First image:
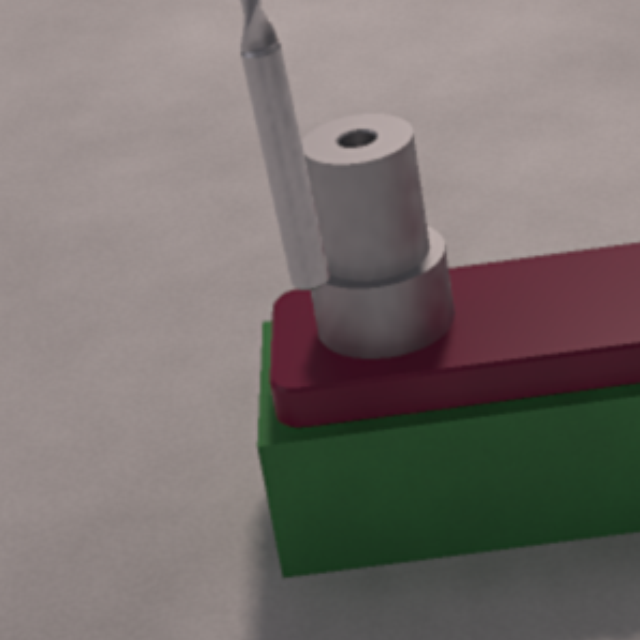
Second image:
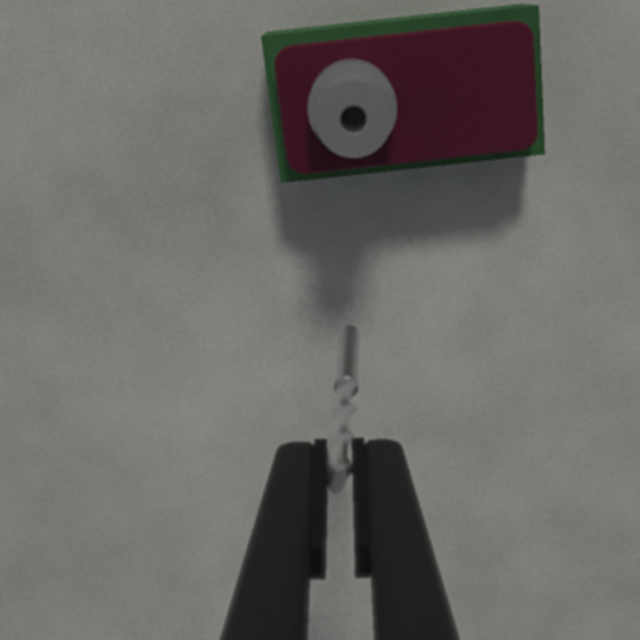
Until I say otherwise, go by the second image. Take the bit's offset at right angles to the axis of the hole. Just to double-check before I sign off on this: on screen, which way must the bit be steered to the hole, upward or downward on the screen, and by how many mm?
Upward, 43.3 mm
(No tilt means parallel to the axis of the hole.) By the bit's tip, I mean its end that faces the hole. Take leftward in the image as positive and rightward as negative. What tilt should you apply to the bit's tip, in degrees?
2°
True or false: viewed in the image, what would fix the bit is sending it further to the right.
True
